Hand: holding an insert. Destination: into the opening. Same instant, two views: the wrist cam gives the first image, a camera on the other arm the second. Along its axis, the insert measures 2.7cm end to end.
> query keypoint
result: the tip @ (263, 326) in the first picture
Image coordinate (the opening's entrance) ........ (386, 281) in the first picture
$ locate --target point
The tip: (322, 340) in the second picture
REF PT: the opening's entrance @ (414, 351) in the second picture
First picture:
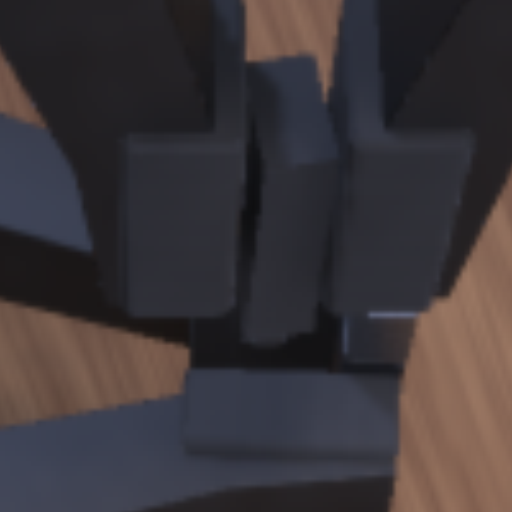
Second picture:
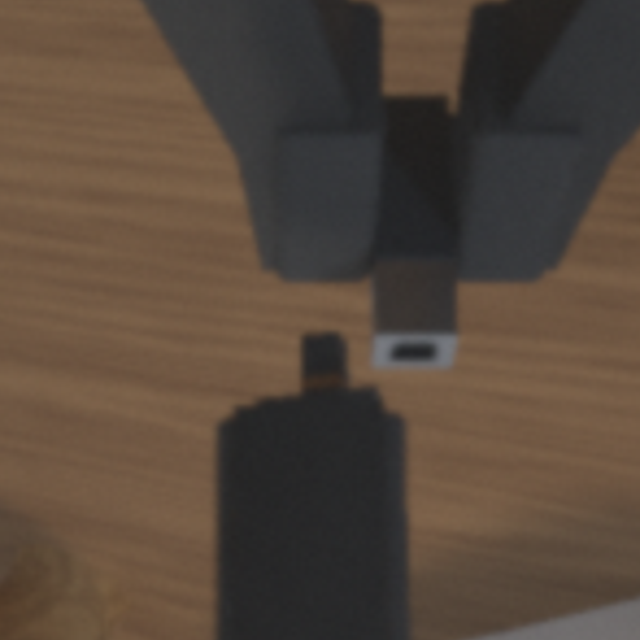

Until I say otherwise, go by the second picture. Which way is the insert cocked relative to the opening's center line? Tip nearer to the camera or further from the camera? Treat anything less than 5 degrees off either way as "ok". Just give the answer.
ok
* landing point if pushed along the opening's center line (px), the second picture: (321, 285)
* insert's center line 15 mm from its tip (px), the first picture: (277, 213)
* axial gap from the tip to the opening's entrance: 4.9 mm
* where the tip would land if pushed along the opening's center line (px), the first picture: (259, 359)
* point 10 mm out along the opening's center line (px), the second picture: (416, 456)
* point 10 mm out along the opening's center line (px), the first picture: (402, 208)
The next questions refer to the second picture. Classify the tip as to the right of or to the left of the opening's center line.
left
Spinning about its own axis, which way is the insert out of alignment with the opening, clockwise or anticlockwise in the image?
It's out anticlockwise.
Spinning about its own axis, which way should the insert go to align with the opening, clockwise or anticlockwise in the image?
It should go clockwise.
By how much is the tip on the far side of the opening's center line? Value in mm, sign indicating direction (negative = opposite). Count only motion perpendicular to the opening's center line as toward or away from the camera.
-11.2
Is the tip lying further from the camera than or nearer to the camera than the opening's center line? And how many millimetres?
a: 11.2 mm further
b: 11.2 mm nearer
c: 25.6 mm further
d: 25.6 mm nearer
b
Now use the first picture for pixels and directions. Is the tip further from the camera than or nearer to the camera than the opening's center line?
nearer
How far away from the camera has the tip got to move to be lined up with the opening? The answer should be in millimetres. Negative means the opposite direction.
9.6
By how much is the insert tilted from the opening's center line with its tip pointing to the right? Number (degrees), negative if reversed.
0.0
